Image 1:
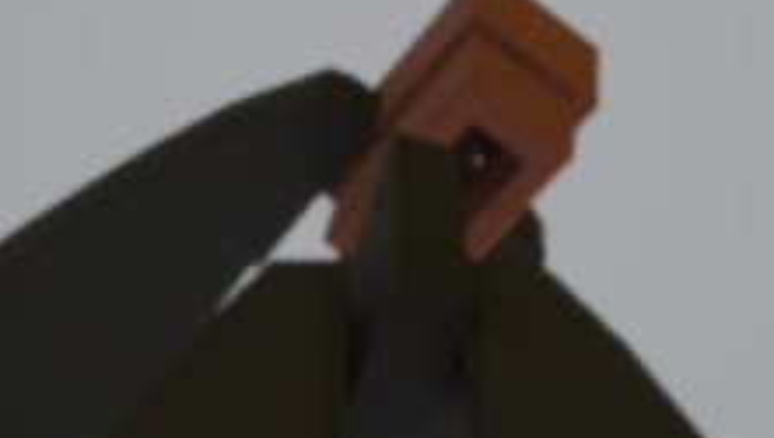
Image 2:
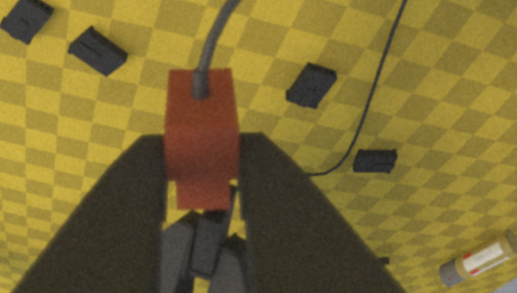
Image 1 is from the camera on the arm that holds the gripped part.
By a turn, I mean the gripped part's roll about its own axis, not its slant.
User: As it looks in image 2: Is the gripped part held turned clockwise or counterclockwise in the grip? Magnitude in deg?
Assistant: counterclockwise, 17°
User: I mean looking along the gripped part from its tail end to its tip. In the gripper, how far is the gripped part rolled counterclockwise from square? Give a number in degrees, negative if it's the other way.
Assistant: -17
